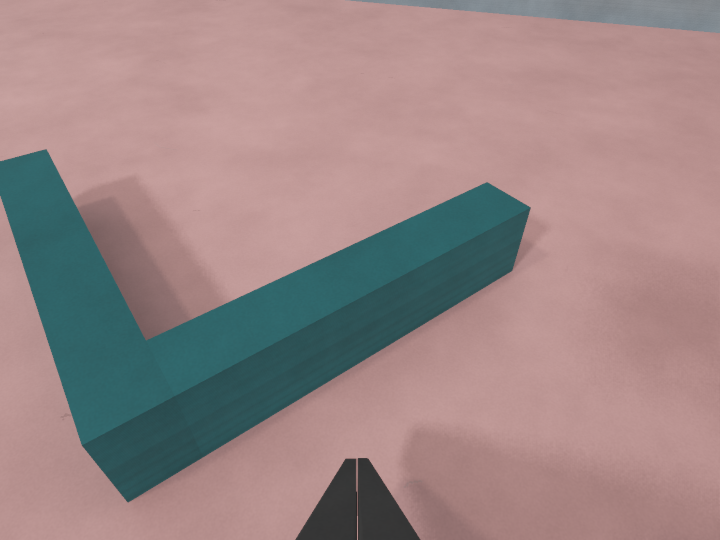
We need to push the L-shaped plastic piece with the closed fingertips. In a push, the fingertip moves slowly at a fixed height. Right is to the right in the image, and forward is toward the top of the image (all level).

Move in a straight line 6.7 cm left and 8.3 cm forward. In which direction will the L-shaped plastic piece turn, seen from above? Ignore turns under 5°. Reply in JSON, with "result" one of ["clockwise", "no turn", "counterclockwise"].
{"result": "no turn"}
